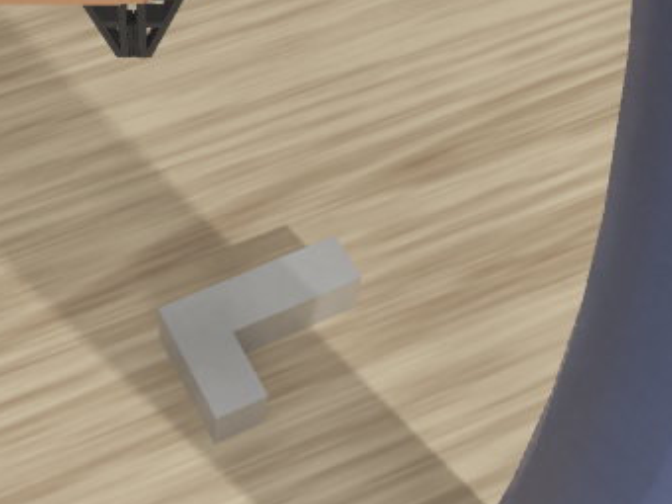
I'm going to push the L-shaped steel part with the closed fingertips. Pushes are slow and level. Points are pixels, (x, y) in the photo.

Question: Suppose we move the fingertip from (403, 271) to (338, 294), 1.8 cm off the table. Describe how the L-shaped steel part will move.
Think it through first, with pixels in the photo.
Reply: In the photo, it goes mostly left.
The center of mass is at (249, 329).
The push's line passes through the center of mass.
Pushing left, through the center of mass, slides it with almost no turn.
Answer: It slides along with almost no turn.
